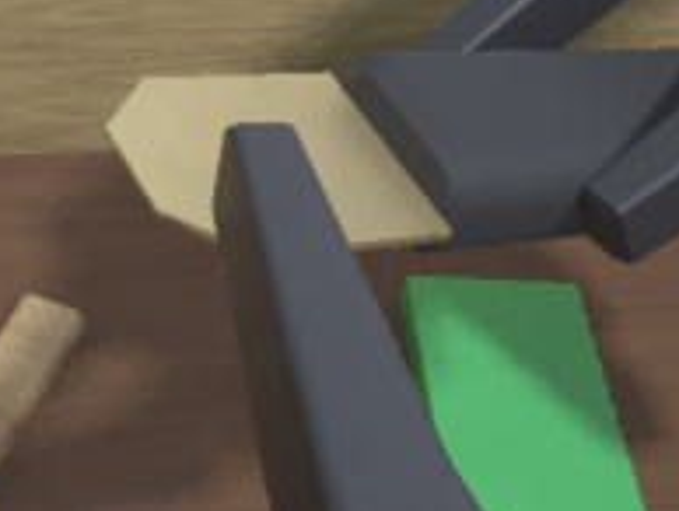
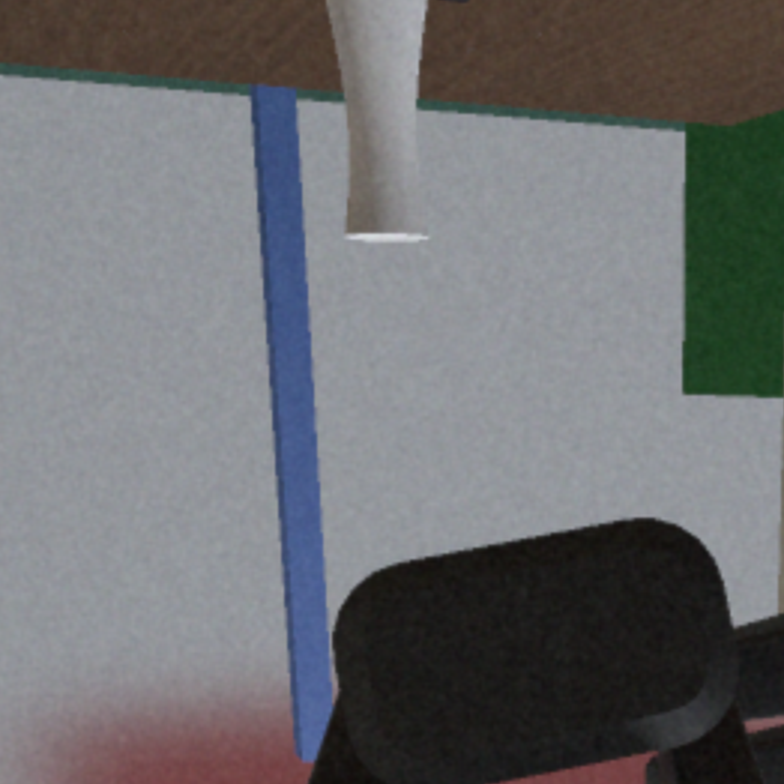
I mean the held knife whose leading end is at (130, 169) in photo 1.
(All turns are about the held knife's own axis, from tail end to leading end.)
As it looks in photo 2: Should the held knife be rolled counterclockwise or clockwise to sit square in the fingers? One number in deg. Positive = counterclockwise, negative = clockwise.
-11
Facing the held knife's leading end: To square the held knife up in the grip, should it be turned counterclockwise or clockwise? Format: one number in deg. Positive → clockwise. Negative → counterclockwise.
-11
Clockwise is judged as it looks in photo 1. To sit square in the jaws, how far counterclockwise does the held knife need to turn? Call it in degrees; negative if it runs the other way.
11
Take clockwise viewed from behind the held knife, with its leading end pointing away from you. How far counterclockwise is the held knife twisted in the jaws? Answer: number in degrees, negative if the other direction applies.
11
